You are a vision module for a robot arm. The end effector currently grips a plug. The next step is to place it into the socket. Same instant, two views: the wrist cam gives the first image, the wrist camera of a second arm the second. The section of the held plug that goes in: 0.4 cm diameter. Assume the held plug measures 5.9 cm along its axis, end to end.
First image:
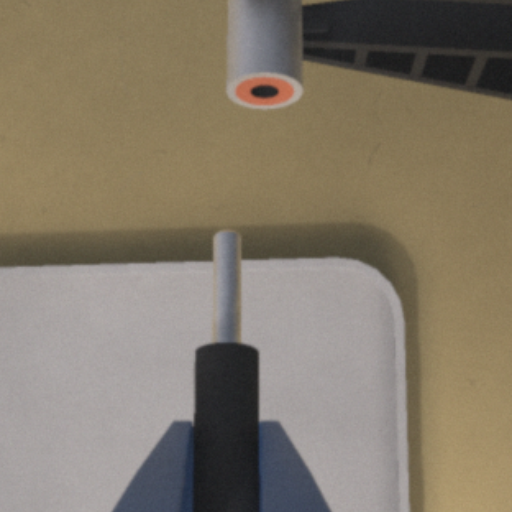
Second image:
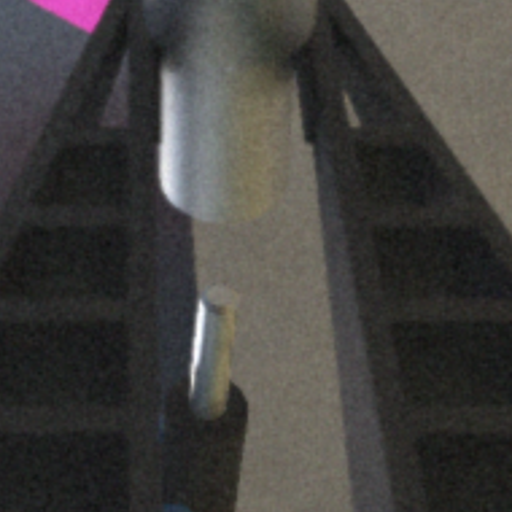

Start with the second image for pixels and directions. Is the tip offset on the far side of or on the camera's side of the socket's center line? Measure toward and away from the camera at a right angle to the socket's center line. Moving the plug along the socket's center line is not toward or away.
far side

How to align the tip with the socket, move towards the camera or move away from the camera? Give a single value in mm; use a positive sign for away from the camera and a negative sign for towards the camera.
-5

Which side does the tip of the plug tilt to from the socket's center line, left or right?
right

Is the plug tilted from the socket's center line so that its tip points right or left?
right
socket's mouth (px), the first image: (264, 91)
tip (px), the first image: (227, 233)
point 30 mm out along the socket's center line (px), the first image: (263, 280)
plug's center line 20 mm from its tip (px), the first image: (226, 366)
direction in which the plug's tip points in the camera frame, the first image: [0.01, -0.93, 0.36]
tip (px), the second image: (220, 295)
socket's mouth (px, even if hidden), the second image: (224, 175)
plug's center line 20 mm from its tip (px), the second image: (205, 419)
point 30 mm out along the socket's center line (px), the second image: (217, 383)
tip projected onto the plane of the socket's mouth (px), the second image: (225, 133)
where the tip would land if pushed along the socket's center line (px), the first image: (229, 92)
